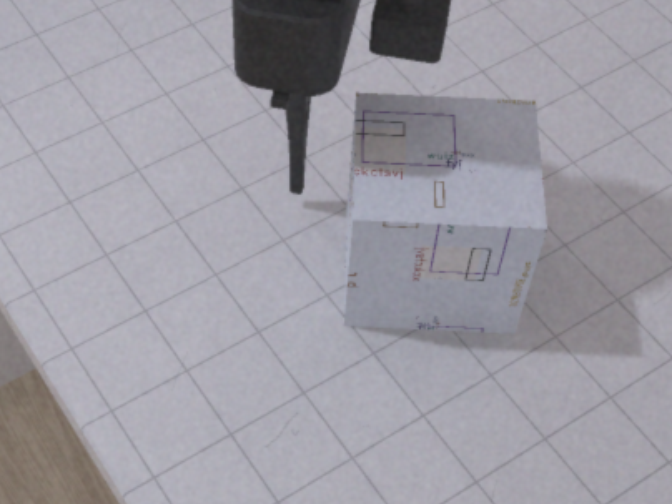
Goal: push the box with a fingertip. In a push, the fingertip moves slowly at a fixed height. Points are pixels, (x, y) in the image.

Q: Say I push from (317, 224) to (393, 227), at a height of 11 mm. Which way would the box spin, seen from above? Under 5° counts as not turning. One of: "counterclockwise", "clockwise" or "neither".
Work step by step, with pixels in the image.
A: In the image, it goes mostly right.
The center of mass is at (437, 216). Projected to the push's height, it's at (429, 256).
The push's line passes above the center of mass.
Pushing right, above the center of mass, turns it clockwise.
Answer: clockwise
